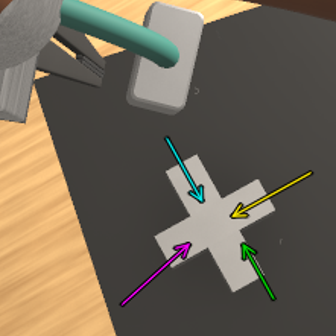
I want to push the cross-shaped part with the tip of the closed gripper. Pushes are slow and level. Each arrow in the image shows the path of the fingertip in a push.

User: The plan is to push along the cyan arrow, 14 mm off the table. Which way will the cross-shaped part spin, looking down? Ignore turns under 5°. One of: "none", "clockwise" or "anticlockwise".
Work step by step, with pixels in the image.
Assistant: The push goes from [166, 138] to [201, 200].
In the image, it goes mostly down.
The center of mass is at [214, 225].
The push's line passes through the center of mass.
Pushing down, through the center of mass, slides it with almost no turn.
Answer: none
